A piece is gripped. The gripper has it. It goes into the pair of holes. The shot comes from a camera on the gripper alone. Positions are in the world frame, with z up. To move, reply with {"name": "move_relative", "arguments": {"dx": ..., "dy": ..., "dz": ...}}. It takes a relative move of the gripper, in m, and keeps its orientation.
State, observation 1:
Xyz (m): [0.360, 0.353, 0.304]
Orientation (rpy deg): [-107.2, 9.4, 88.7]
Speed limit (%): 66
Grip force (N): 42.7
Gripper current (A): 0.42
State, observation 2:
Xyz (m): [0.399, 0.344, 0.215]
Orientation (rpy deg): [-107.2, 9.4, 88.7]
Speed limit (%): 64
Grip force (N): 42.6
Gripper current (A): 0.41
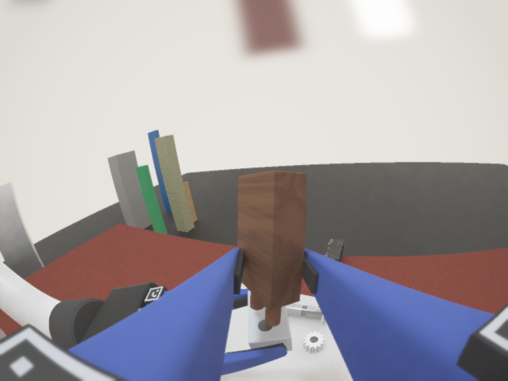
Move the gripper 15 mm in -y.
{"name": "move_relative", "arguments": {"dx": 0.000, "dy": -0.015, "dz": 0.000}}
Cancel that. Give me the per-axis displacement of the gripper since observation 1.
[0.039, -0.009, -0.089]
